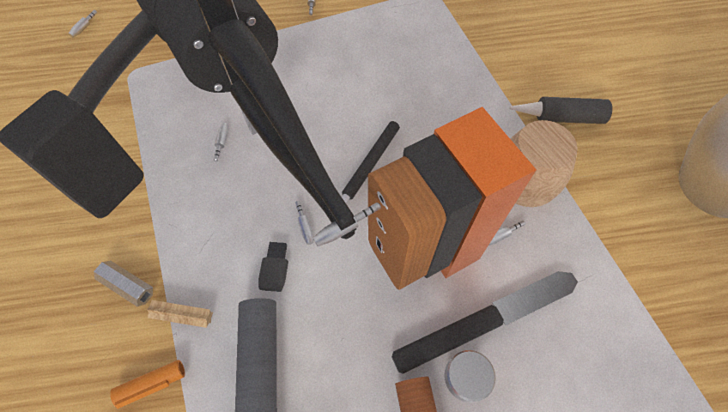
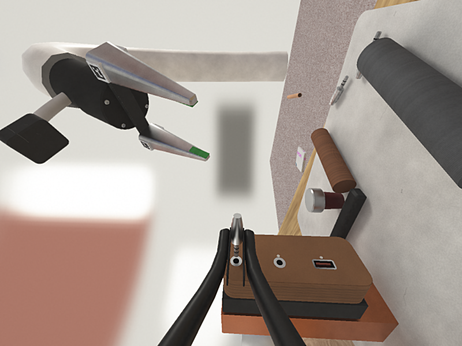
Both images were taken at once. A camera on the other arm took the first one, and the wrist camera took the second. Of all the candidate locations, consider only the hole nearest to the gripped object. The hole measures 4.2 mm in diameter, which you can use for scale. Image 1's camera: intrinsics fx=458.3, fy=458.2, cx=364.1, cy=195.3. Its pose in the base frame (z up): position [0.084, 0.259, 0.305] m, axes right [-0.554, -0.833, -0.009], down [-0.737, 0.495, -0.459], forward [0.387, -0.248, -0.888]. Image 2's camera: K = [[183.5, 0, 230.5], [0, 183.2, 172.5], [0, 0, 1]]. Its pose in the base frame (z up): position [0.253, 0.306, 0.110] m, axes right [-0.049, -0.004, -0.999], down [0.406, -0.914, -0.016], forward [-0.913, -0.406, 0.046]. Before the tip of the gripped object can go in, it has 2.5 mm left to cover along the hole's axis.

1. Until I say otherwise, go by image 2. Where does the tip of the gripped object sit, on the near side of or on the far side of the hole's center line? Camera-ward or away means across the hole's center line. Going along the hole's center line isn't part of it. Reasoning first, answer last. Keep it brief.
Image 2: tip at (236, 255), hole at (236, 260)
Image 1: tip at (379, 205), hole at (381, 198)
Let g be the gap along the axis, d the offset away from image 2's camera, and s the offset to the right in image 2
s ≈ 0.1 mm
In image 2 it looks 3.3 mm out along the axis: 0.59 g + 0.81 d = 3.3
In image 1 it looks 2.2 mm out along the axis: 0.97 g - 0.1 d + 0.23 s = 2.2
Solving: g = 2.5 mm, d = 2.3 mm
=> Far side
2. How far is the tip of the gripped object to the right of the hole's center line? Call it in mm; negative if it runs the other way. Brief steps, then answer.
Tip at (236, 255), hole at (236, 260)
Gap along the axis ≈ 2.5 mm
Pushed straight in, it lands at (236, 258)
Its miss has a component of 0.1 px right
Scale that way ≈ 1.45 px/mm
Offset = 0.1 / 1.45 = 0.1 mm
=> 0.1
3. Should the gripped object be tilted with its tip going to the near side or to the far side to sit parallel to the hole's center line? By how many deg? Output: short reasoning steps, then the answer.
If it were straight, the gripped object would be seen about 37° from end-on
It's seen about 40° from end-on
Its back end leans 40 - 37 = 3° to the far side, so its tip points to the near side
=> 3 degrees to the far side
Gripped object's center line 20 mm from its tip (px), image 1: (342, 226)
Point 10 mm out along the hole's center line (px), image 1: (363, 208)
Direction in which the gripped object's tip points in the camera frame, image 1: [0.85, -0.48, 0.23]
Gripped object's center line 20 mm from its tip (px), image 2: (236, 233)
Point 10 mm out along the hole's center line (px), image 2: (236, 251)
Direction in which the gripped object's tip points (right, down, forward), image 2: [-0.01, 0.90, 0.43]
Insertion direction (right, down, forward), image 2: [0.01, 0.88, 0.47]
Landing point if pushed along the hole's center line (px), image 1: (384, 202)
